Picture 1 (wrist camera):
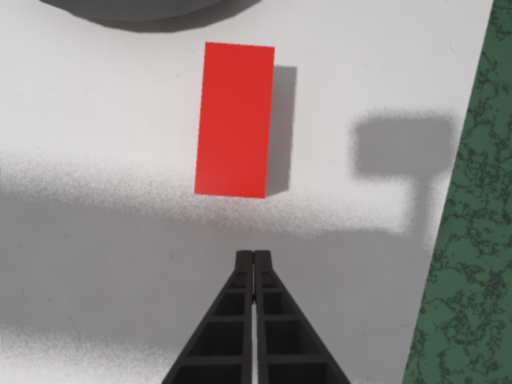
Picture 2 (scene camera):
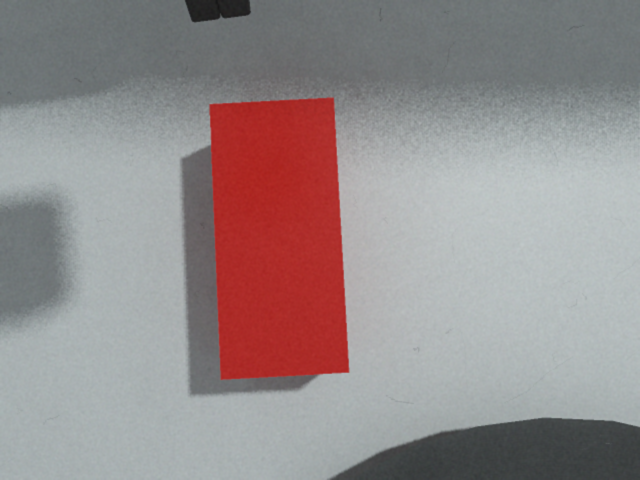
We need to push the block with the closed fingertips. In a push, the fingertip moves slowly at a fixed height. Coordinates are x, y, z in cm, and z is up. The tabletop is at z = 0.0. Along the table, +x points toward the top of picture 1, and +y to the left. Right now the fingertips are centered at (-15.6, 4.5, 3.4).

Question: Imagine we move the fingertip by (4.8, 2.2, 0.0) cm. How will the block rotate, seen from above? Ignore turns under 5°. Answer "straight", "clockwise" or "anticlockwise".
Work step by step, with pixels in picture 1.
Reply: The push goes from (253, 258) to (214, 176).
In picture 1, it goes mostly up.
The center of mass is at (237, 129). Projected to the push's height, it's at (235, 123).
The push's line passes left of the center of mass.
Pushing up, left of the center of mass, turns it clockwise.
Answer: clockwise

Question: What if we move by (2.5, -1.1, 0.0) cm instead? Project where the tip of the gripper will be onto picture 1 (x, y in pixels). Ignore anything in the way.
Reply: (272, 215)
